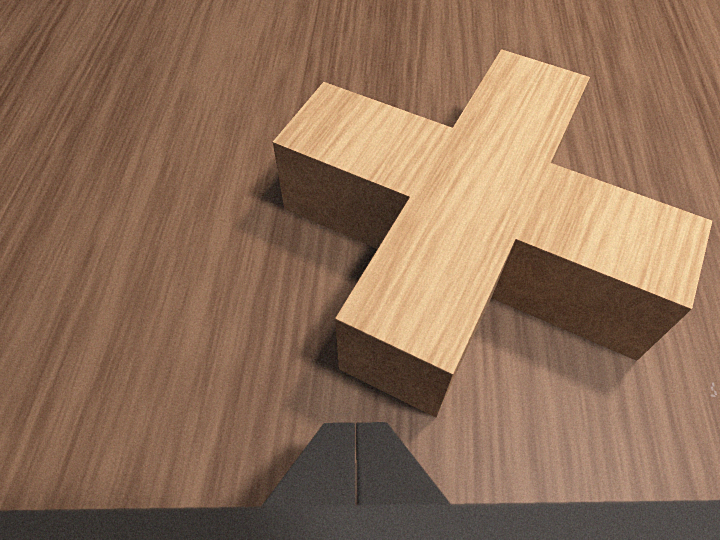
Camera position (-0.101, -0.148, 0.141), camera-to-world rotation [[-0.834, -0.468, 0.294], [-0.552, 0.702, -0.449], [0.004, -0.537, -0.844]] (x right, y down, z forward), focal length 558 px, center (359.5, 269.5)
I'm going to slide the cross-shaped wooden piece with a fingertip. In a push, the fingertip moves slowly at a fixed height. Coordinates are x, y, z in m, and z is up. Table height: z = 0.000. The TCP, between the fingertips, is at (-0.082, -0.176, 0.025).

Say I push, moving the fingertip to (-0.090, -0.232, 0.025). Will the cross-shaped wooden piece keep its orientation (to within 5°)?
No.

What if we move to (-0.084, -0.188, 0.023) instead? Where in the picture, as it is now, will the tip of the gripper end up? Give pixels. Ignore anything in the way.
(392, 390)

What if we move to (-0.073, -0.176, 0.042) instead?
(315, 376)

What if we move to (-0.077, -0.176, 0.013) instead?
(337, 433)

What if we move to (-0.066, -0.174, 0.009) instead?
(294, 421)
